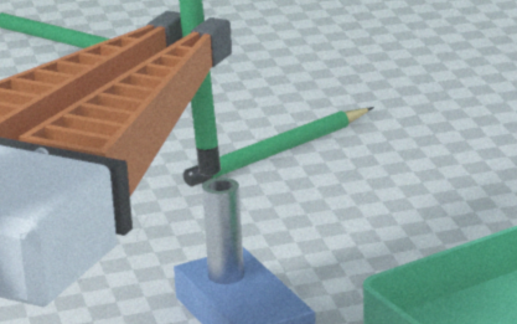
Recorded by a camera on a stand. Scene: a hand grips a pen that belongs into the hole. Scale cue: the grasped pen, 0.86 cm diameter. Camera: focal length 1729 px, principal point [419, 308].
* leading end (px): [210, 172]
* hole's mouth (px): [220, 185]
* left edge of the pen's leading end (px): [201, 173]
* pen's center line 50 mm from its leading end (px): [196, 47]
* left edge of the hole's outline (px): [208, 186]
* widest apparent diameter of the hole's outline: 24 px
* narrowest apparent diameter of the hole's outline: 11 px
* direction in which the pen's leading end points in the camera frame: [0.04, 0.87, 0.48]
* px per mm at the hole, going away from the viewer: 1.2
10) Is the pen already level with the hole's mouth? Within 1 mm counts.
no
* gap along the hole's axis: 8.5 mm
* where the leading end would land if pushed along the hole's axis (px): [211, 192]
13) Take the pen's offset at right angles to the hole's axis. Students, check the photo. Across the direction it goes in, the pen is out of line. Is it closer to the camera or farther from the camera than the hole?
Closer
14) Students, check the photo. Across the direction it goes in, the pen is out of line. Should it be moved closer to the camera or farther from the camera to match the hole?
Farther
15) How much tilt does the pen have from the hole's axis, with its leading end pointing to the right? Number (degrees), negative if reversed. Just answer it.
2.5
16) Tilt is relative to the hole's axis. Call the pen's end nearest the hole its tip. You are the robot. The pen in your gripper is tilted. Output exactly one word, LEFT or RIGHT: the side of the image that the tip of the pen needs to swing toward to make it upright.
LEFT
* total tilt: 3.2°
